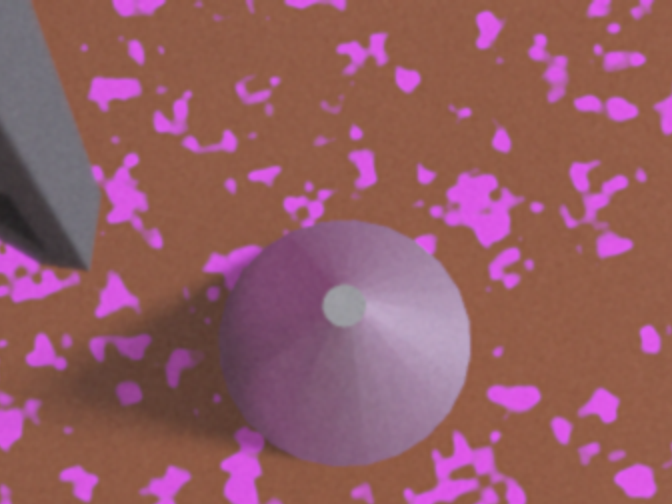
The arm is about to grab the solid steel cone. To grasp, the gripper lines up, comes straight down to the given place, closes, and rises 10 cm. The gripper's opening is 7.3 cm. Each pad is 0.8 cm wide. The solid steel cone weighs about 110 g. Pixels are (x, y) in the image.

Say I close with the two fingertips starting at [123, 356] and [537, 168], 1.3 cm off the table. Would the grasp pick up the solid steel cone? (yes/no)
no
